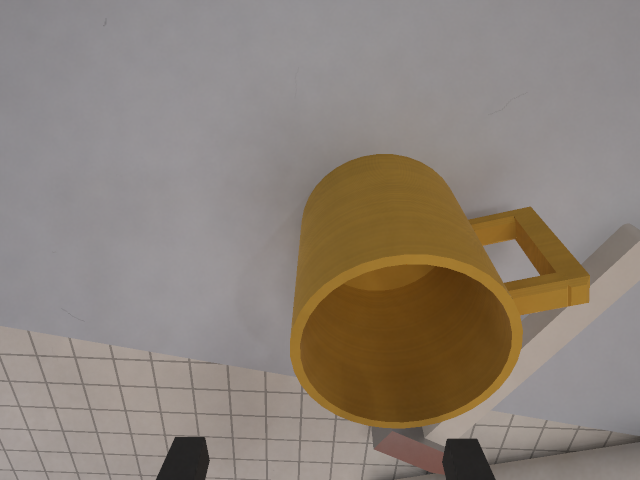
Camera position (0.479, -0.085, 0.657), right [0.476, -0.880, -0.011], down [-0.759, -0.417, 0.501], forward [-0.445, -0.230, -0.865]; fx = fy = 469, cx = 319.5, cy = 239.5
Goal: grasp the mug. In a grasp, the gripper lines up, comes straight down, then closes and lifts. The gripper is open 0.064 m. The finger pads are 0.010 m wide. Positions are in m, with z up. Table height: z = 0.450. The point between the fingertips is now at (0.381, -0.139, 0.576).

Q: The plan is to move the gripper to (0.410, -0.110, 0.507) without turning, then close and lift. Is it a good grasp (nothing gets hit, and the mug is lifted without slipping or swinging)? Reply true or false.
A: false

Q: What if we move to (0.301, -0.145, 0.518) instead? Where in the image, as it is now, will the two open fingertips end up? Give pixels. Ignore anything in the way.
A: (182, 439) and (322, 439)

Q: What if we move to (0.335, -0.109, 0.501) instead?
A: (143, 334) and (289, 335)

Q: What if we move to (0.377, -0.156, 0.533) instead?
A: (274, 365) and (451, 365)
